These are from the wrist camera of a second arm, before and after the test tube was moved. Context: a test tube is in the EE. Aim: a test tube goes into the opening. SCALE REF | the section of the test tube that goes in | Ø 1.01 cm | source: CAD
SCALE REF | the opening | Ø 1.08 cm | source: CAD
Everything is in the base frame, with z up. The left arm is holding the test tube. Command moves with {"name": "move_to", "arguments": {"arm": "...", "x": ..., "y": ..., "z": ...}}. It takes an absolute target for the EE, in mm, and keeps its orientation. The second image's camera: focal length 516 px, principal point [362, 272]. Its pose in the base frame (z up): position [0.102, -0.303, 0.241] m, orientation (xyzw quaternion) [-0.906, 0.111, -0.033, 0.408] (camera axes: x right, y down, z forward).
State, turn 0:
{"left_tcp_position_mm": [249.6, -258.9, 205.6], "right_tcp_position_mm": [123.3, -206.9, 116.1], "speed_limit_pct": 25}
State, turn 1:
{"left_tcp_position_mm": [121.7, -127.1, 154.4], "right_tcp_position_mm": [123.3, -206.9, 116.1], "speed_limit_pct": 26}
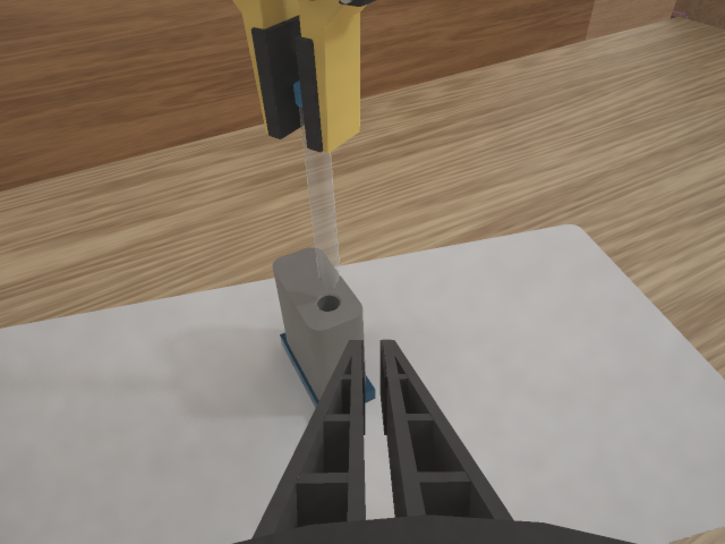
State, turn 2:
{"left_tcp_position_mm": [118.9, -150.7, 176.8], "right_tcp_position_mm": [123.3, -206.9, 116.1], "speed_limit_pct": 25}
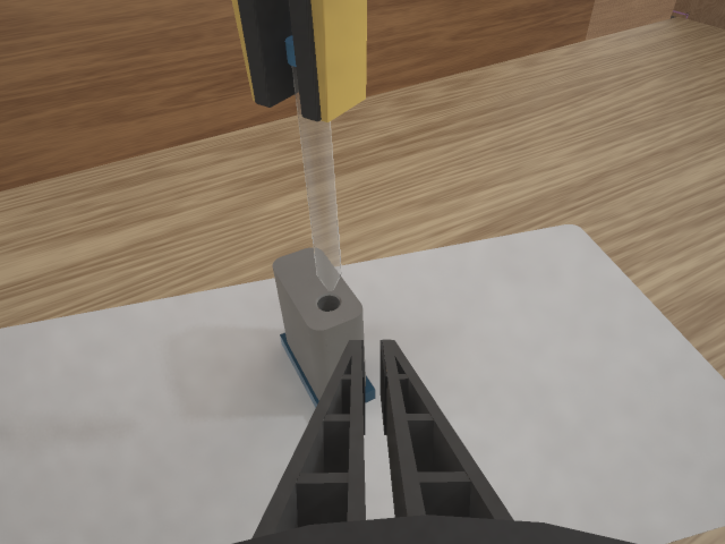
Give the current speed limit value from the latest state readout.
25%
